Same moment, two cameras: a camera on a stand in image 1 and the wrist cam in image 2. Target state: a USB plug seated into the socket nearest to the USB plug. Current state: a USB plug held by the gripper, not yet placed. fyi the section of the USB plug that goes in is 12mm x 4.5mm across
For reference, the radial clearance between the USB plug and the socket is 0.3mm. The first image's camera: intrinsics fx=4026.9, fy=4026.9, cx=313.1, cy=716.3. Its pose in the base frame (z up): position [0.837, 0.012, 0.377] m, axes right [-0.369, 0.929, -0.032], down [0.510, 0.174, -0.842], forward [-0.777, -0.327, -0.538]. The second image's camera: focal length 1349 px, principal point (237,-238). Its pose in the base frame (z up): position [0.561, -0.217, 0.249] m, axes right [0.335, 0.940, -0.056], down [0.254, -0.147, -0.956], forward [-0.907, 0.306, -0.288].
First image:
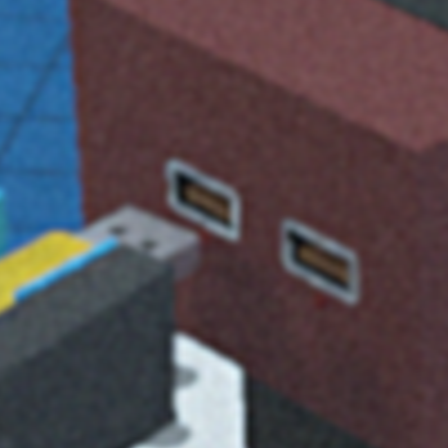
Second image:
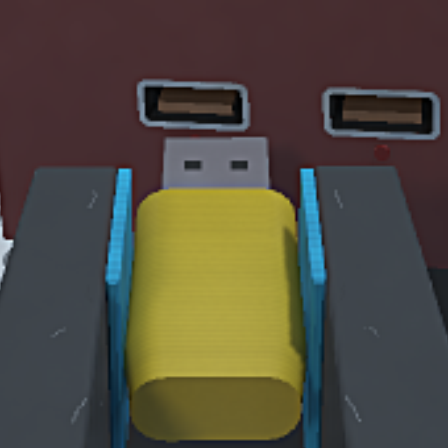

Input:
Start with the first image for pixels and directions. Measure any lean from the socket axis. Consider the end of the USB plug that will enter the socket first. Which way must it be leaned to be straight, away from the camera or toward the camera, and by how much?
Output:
Toward the camera, 9°
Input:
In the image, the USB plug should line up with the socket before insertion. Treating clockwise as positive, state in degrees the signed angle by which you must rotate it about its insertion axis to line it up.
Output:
-4°
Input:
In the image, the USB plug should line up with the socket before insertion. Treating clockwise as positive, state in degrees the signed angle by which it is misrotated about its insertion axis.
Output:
+4°
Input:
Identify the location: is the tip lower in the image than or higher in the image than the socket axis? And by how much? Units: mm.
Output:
Lower, 3 mm
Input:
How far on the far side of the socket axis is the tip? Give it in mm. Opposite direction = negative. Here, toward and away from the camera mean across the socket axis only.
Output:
-4
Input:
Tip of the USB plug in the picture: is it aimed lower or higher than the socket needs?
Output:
higher
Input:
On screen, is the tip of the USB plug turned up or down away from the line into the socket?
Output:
up
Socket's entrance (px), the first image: (203,199)
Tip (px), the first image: (164,236)
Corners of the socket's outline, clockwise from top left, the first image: (172,165), (233,197), (234,234), (174,201)
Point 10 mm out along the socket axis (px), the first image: (139,222)
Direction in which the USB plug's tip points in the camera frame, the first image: [0.65, -0.45, 0.62]
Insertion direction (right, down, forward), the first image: [0.78, -0.36, 0.51]
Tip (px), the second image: (215,153)
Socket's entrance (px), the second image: (193,105)
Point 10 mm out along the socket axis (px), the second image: (175,150)
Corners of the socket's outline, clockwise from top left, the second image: (142,85), (241,89), (243,125), (145,120)
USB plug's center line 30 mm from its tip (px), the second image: (215,334)
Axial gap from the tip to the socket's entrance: 10 mm
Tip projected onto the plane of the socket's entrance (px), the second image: (230,109)
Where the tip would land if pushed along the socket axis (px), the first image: (226,214)
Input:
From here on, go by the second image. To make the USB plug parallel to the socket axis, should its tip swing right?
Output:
Yes
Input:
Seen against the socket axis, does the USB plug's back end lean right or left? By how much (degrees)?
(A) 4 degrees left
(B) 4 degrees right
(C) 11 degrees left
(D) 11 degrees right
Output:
D
